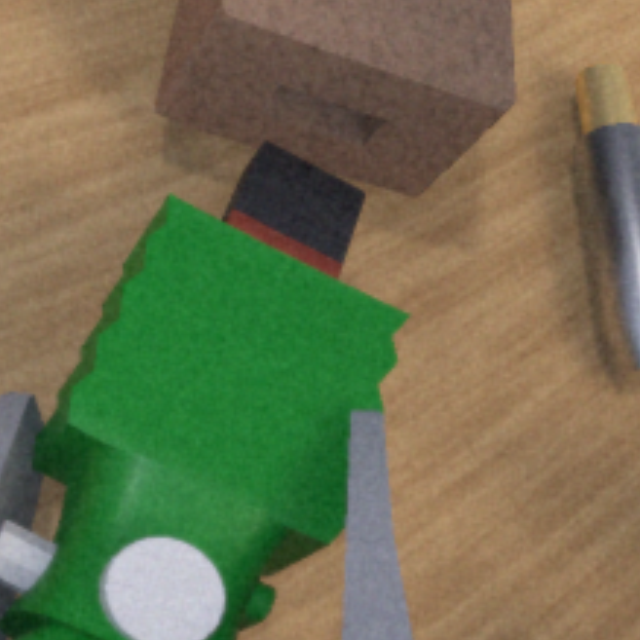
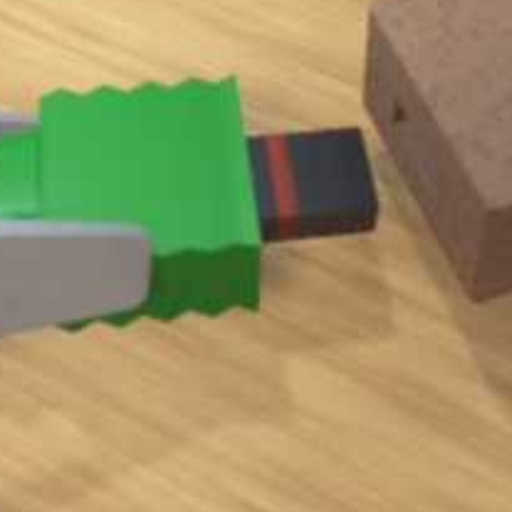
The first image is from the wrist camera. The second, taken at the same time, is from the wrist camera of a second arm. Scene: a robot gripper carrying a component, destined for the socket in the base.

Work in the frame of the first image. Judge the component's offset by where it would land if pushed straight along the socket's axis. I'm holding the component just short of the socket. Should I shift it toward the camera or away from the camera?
I should shift it toward the camera.

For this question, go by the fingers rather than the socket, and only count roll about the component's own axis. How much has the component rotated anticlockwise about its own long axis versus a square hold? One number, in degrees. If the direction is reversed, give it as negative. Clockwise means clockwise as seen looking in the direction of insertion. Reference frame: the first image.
-28

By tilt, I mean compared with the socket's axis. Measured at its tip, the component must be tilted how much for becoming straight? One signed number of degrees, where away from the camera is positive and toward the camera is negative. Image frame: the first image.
-7°

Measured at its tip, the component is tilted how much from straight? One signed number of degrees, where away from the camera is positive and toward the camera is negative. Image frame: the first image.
+7°

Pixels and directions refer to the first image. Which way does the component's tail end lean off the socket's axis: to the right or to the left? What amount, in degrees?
11° left

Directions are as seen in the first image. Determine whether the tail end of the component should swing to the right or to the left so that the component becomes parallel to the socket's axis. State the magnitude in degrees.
11° right
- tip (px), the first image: [305, 178]
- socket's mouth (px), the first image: [322, 116]
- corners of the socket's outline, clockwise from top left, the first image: [279, 84], [386, 120], [362, 146], [258, 112]
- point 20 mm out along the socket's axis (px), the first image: [307, 267]
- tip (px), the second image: [368, 178]
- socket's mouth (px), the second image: [415, 148]
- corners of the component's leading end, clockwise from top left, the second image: [361, 128], [379, 205], [375, 229], [358, 153]
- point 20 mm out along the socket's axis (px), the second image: [276, 194]
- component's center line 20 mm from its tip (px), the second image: [221, 192]
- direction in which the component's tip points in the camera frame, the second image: [0.99, -0.07, 0.11]
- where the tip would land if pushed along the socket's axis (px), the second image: [413, 163]
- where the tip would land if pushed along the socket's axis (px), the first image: [310, 131]

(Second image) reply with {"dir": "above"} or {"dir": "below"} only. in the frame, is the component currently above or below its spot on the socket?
{"dir": "below"}

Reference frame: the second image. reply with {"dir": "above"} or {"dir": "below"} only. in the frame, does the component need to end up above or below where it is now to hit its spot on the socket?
{"dir": "above"}

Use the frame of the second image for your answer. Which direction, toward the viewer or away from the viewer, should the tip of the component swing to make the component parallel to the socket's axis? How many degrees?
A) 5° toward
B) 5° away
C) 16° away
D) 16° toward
B

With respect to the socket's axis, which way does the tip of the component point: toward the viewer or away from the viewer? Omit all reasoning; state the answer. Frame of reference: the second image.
toward
